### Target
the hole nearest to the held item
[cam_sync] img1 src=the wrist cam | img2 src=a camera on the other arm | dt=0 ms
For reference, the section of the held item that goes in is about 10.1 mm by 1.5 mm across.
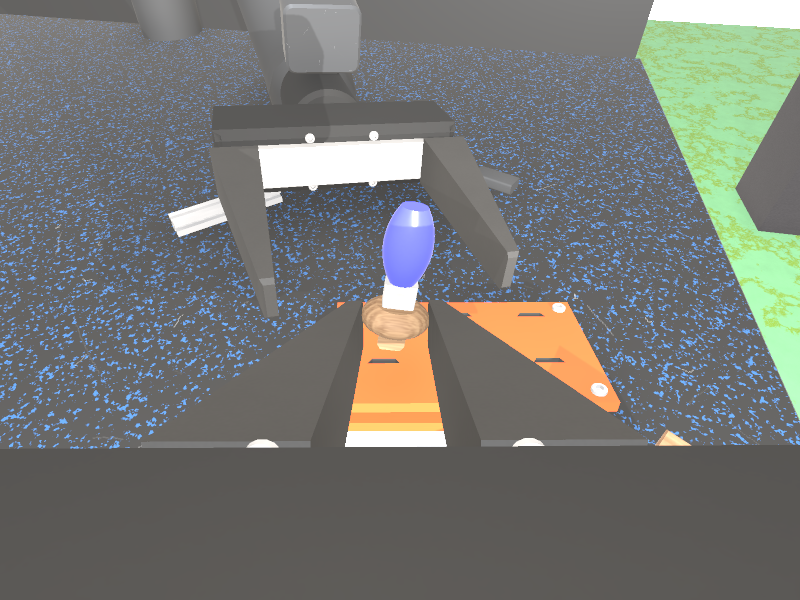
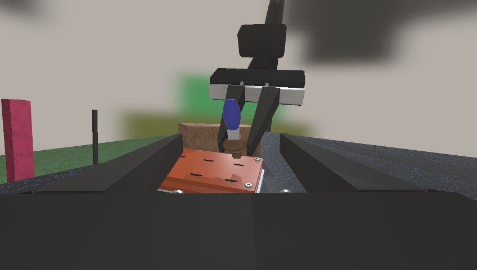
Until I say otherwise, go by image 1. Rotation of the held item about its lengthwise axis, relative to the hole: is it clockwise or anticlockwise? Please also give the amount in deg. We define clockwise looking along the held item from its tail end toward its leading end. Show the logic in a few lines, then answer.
Across its leading end, its midline runs from x=380, y=348 to x=399, y=350
Matched to the hole, that would run from x=380, y=348 to x=399, y=350
So it's rolled about 0°
Answer: 0°

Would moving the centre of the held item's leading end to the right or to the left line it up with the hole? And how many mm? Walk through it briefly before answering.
Leading end at x=389, y=349, hole at x=383, y=360
Gap along the axis ≈ 6.3 mm
Pushed straight in, it lands at x=389, y=361
Its miss has a component of 6.2 px to the right
Scale that way ≈ 2.63 px/mm
Offset = 6.2 / 2.63 = 2.4 mm
Answer: Left, 2.4 mm

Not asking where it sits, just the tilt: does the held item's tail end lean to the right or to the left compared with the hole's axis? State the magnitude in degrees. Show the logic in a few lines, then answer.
Leading end at x=389, y=349
50 mm back along its center line: x=411, y=228
If it were straight, that would be at x=388, y=226
The difference has a component of 22.9 px to the right
At about 3.16 px/mm, that's 22.9 / 3.16 = 7.2 mm
Its tail end leans asin(7.2 / 50) = 8° that way, so its leading end points to the left
Answer: Right, 8°
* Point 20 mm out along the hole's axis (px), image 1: x=382, y=318
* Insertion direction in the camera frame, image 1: [0.00, 0.83, 0.55]
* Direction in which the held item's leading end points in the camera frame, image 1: [-0.15, 0.82, 0.55]
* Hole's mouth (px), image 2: x=238, y=164
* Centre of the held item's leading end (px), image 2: x=236, y=158
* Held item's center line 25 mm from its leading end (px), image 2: x=234, y=134
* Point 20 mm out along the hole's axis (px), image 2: x=239, y=145
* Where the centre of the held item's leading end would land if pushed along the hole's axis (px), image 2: x=236, y=164
